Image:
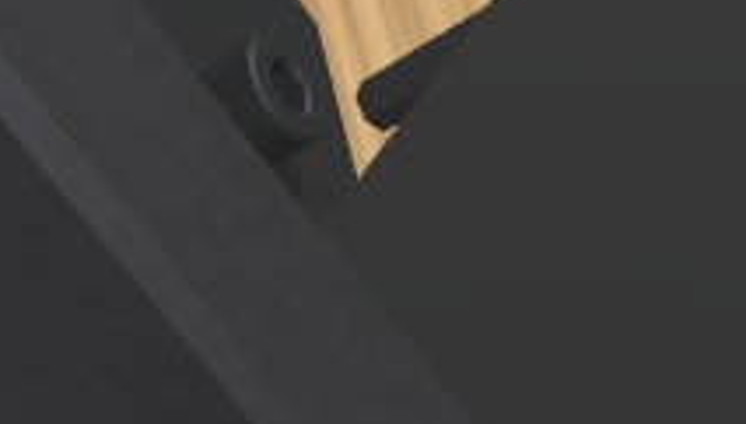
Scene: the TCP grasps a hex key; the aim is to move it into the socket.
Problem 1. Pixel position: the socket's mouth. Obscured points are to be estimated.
(291, 84)

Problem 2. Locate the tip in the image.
(369, 108)

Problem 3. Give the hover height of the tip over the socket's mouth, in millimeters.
6.6

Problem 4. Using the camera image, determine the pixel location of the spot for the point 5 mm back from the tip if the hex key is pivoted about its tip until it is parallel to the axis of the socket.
(416, 80)

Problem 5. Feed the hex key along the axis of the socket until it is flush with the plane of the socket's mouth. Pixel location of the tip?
(309, 145)

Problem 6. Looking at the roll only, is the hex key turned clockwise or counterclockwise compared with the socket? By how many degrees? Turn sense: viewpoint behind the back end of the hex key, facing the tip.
Hard to tell from this view: probably between 28° clockwise and 1° counterclockwise. A closer look or another angle would help.

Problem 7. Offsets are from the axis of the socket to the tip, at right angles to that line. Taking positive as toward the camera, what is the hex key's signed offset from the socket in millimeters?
+2.7 mm

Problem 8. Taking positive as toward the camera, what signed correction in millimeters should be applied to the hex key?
-2.7 mm
